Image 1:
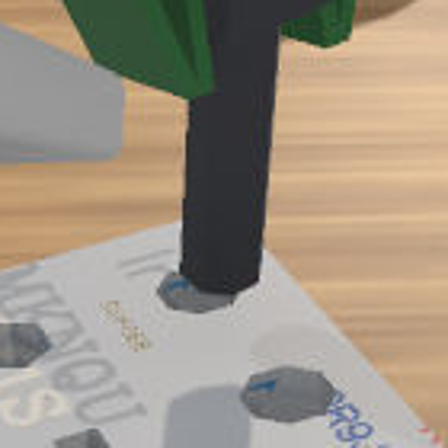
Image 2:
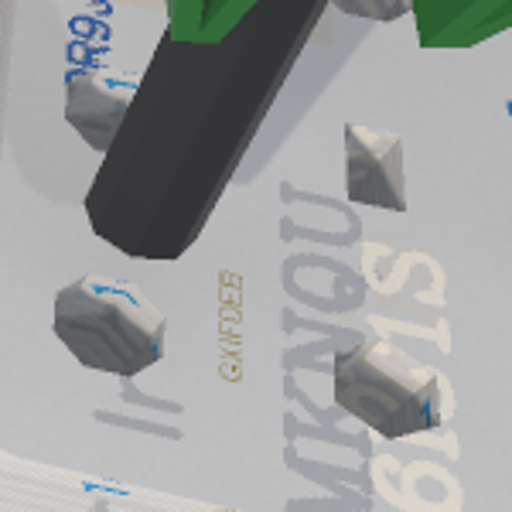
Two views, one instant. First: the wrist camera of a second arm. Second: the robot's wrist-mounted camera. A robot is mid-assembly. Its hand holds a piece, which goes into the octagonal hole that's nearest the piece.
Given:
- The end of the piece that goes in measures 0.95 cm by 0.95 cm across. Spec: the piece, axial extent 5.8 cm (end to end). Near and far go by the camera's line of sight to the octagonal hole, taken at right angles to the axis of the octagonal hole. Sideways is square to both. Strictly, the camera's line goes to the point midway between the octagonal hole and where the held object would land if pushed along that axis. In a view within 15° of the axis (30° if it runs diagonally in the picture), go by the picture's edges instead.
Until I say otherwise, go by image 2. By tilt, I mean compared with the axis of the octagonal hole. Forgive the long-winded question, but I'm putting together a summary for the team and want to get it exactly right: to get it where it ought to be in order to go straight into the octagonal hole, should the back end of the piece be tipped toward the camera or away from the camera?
Toward
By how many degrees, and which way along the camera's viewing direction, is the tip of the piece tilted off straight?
10° toward the camera
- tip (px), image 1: [220, 267]
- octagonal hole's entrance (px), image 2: [109, 324]
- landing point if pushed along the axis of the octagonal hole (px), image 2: [111, 260]
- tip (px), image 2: [139, 220]
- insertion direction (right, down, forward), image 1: [0.02, 0.78, 0.62]
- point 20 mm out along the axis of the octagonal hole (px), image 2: [192, 211]
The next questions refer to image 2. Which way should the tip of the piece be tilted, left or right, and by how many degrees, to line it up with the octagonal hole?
Left, 6 degrees
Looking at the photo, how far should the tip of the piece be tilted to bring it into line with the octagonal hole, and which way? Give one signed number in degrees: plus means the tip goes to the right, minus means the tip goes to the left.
-6°
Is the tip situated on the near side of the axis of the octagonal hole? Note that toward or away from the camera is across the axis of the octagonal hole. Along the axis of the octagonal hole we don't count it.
no
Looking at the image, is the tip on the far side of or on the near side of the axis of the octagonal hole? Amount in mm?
6.4 mm to the far side
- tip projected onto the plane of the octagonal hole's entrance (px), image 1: [223, 317]
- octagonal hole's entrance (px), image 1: [199, 289]
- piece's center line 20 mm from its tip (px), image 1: [229, 140]
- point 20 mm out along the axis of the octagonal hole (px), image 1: [190, 149]
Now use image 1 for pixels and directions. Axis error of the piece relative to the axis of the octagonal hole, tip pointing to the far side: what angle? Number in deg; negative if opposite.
11
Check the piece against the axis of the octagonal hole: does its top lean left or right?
right
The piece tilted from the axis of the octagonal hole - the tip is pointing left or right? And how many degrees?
5° left
